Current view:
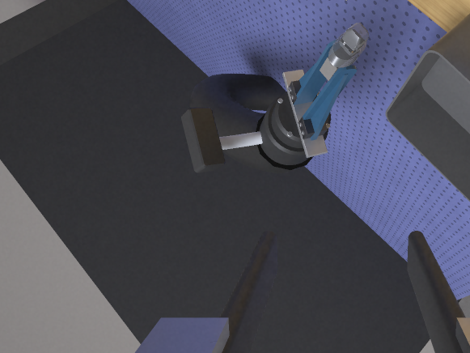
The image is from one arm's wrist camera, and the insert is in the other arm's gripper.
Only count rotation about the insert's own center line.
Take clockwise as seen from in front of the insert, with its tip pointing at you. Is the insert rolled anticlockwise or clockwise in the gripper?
Anticlockwise
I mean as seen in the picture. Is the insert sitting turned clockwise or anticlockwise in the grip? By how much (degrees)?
26 degrees anticlockwise
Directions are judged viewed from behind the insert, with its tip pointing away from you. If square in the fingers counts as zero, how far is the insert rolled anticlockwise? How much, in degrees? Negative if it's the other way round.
-26
